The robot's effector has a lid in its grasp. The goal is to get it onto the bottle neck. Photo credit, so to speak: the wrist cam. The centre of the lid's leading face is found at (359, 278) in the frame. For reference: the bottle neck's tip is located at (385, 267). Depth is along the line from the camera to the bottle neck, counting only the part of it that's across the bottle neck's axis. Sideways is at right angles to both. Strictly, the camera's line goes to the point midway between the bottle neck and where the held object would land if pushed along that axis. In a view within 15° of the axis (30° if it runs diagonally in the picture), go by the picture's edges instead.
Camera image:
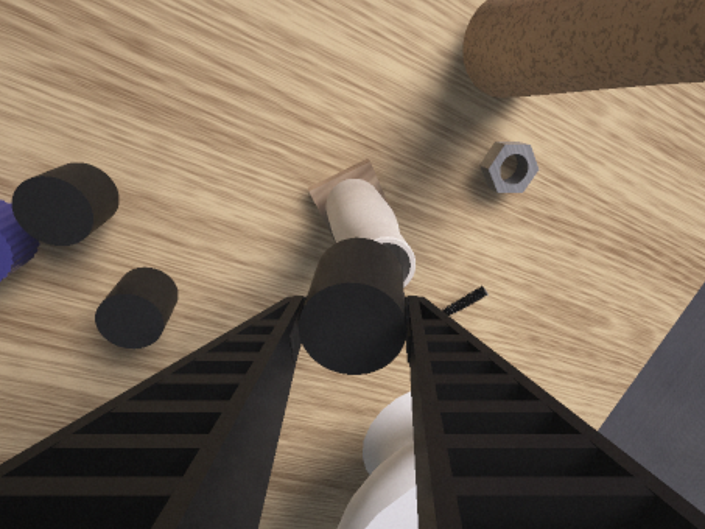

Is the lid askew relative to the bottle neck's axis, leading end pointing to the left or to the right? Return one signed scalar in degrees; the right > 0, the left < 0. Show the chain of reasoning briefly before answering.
Leading end at (359, 278)
20 mm back along its center line: (354, 316)
If it were straight, that would be at (372, 313)
The difference has a component of 17.5 px to the left
At about 4.53 px/mm, that's 17.5 / 4.53 = 3.9 mm
Its tail end leans asin(3.9 / 20) = 11° that way, so its leading end points to the right
Answer: 11
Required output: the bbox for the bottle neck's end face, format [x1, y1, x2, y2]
[354, 237, 416, 295]
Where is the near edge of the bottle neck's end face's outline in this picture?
(373, 240)
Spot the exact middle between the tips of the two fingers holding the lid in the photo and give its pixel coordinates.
(356, 308)
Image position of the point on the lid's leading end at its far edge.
(375, 313)
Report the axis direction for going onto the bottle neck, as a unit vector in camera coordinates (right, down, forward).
[-0.20, -0.43, 0.88]
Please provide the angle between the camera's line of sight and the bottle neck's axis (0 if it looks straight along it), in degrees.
24
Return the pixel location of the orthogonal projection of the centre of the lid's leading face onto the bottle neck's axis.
(389, 274)
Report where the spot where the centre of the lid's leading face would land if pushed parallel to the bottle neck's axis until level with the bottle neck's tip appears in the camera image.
(356, 270)
